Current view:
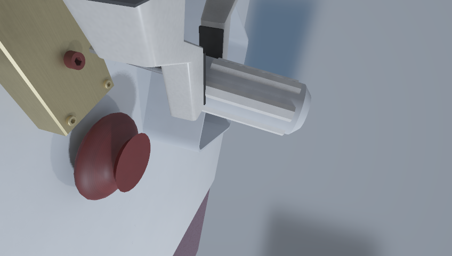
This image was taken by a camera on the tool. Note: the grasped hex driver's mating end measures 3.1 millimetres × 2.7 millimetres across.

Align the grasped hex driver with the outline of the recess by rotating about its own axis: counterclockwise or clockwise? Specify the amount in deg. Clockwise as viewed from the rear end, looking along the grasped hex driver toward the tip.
Hard to tell from this view: probably between 21° clockwise and 19° counterclockwise. I'd look again from closer, or from another side.
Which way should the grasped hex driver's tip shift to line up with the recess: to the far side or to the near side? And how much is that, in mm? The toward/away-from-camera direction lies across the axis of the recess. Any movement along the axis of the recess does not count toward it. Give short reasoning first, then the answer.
Tip at (91, 49), recess at (78, 61)
Gap along the axis ≈ 10.1 mm
Pushed straight in, it lands at (68, 44)
Its miss has a component of 11.3 px to the near side
Scale that way ≈ 2.0 px/mm
Offset = 11.3 / 2.0 = 5.6 mm
Final answer: far side, 5.6 mm
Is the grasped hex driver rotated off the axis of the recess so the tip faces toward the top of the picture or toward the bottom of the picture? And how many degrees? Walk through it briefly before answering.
Tip at (91, 49)
50 mm back along its center line: (212, 84)
If it were straight, that would be at (212, 74)
The difference has a component of 10.0 px toward the bottom of the picture
At about 2.75 px/mm, that's 10.0 / 2.75 = 3.6 mm
Its rear end leans asin(3.6 / 50) = 4° that way, so its tip points toward the top of the picture
Final answer: up, 4°
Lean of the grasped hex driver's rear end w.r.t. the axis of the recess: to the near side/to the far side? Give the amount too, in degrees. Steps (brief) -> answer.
If it were straight, the grasped hex driver would be seen about 50° from end-on
It's seen about 53° from end-on
Its rear end leans 53 - 50 = 3° to the far side, so its tip points to the near side
Final answer: far side, 3°
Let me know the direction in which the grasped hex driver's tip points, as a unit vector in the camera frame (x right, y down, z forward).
[-0.95, -0.29, 0.07]
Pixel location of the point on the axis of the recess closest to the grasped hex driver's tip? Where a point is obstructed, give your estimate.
(99, 65)
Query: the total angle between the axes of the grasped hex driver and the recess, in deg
5°
